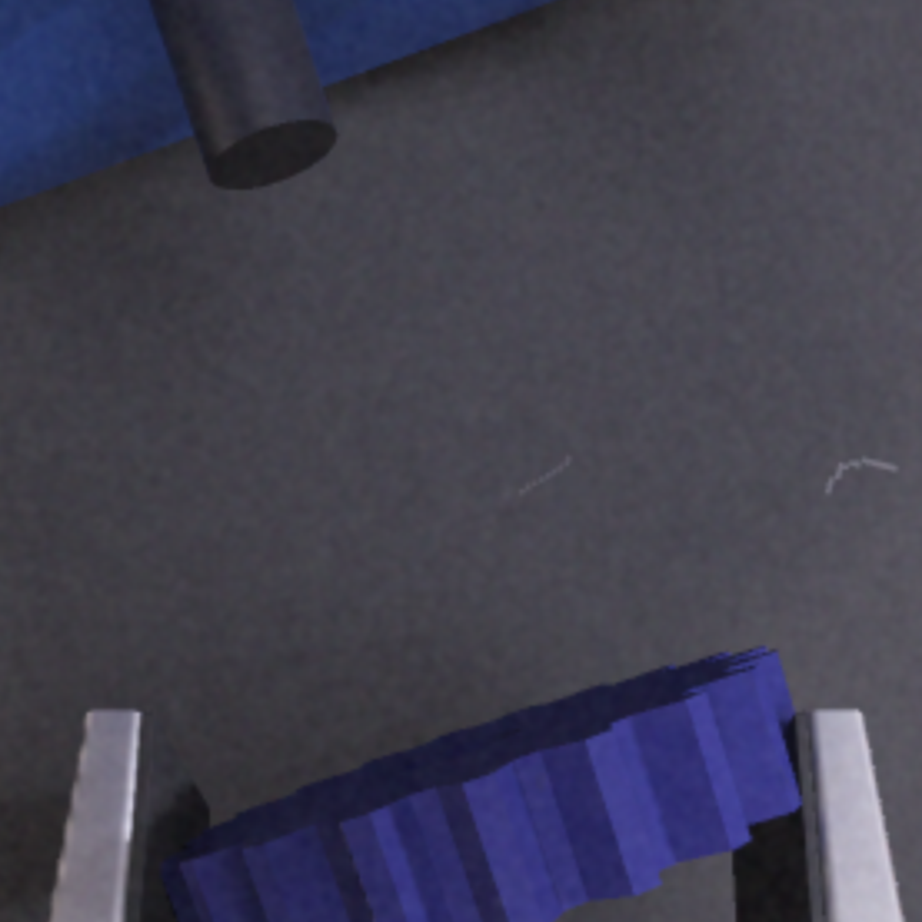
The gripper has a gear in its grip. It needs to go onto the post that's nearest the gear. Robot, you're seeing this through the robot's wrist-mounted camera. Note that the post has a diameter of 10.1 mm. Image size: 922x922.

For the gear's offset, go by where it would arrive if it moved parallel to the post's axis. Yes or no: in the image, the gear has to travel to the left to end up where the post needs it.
No
